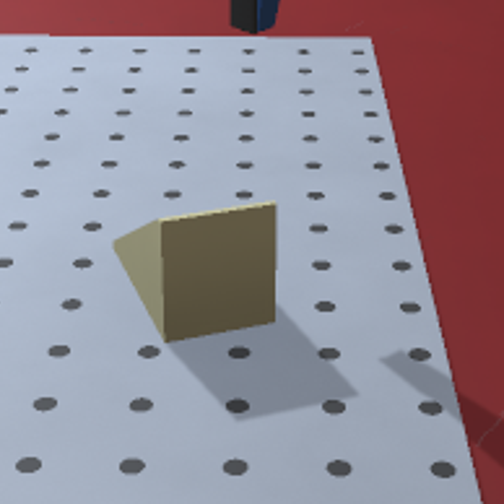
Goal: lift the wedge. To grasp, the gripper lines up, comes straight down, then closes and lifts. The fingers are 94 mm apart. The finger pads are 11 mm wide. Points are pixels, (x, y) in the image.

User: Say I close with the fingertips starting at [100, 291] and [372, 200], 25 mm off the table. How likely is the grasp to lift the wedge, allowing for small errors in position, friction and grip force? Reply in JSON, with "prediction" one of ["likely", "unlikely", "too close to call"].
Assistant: {"prediction": "likely"}
